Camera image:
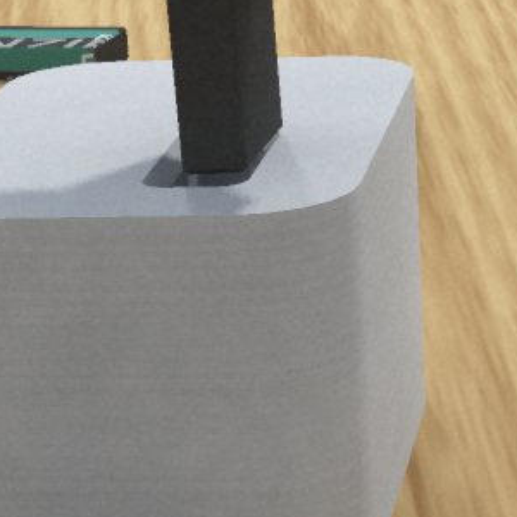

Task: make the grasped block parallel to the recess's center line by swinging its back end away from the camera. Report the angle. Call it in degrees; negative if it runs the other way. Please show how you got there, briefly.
Tip at (234, 152)
10 mm back along its center line: (226, 61)
If it were straight, that would be at (228, 62)
The difference has a component of 0.5 px away from the camera
At about 1.88 px/mm, that's 0.5 / 1.88 = 0.3 mm
Its back end leans asin(0.3 / 10) = 2° that way, so its tip points towards the camera
Final answer: -2
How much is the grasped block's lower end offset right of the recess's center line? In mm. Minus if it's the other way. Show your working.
Tip at (234, 152), recess at (212, 156)
Gap along the axis ≈ 0.5 mm
Pushed straight in, it lands at (234, 156)
Its miss has a component of 22.0 px right
Scale that way ≈ 8.96 px/mm
Offset = 22.0 / 8.96 = 2.5 mm
Final answer: 2.5
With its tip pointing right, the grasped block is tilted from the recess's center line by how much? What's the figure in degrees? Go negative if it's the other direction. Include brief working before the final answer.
Tip at (234, 152)
10 mm back along its center line: (226, 61)
If it were straight, that would be at (228, 62)
The difference has a component of 1.9 px left
At about 9.1 px/mm, that's 1.9 / 9.1 = 0.2 mm
Its back end leans asin(0.2 / 10) = 1° that way, so its tip points right
Final answer: 1
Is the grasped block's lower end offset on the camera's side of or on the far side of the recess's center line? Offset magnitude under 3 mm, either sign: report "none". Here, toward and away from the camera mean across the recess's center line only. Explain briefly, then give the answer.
Tip at (234, 152), recess at (212, 156)
Gap along the axis ≈ 0.5 mm
Pushed straight in, it lands at (234, 156)
Its miss has a component of 1.4 px towards the camera
Scale that way ≈ 2.15 px/mm
Offset = 1.4 / 2.15 = 0.7 mm
Final answer: none
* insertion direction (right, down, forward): [0.06, 0.91, 0.41]
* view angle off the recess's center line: 76°
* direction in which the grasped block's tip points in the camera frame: [0.08, 0.92, 0.38]
